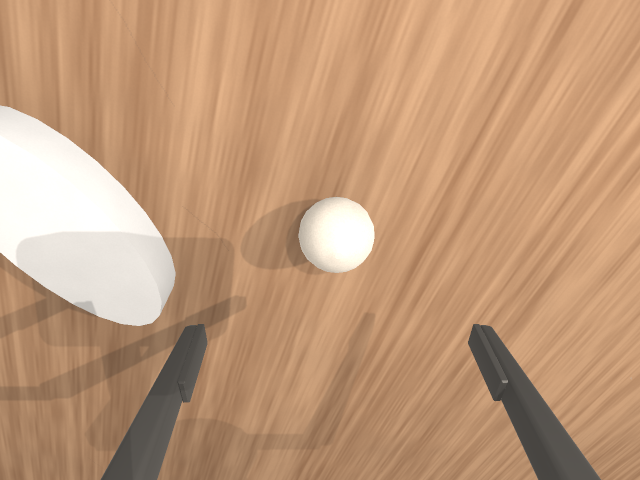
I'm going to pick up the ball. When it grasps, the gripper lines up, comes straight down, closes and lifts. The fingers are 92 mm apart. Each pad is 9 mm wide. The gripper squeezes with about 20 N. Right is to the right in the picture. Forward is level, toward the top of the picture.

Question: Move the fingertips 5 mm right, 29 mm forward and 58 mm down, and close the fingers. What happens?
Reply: The fingers miss it, and close on air.

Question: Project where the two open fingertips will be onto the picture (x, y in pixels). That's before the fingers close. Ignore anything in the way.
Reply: [237, 186] and [449, 187]

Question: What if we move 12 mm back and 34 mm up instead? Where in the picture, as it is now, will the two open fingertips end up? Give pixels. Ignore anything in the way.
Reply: [185, 449] and [501, 446]

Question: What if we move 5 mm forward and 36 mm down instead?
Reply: [224, 262] and [442, 262]

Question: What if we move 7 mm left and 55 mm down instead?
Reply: [218, 247] and [416, 248]

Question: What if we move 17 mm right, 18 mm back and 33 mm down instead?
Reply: [268, 309] and [474, 309]
